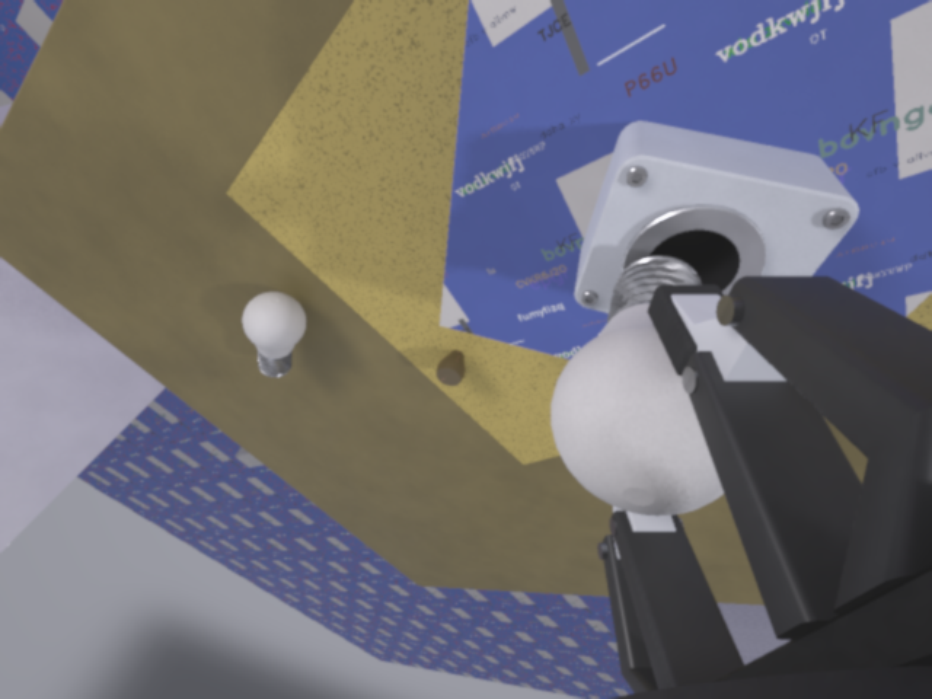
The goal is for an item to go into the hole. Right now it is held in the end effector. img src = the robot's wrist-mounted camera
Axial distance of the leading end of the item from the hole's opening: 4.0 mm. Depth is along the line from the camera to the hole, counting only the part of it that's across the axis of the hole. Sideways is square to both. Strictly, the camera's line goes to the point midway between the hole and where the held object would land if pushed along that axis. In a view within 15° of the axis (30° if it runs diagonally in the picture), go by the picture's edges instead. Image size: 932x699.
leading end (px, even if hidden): (656, 290)
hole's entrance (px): (690, 268)
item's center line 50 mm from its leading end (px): (646, 405)
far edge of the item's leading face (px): (660, 319)
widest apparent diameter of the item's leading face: 81 px
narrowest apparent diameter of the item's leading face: 63 px
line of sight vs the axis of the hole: 33°
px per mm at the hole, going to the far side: 2.7
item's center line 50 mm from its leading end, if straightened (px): (664, 410)
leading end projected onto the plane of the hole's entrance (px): (656, 282)
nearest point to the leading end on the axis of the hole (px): (691, 276)

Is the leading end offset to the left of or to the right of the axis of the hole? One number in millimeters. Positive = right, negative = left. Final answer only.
-10.1

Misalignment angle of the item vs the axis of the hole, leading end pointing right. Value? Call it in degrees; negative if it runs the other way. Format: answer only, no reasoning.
4

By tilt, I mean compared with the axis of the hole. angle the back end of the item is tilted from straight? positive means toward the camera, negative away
+2°

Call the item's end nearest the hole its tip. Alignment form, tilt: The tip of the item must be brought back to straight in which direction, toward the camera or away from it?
The tip must be brought back 2° toward the camera.

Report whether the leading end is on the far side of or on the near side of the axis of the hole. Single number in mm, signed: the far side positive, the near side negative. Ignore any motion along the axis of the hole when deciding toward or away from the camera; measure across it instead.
3.2

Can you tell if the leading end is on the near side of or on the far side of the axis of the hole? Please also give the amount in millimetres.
far side, 3.2 mm
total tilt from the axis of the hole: 5°
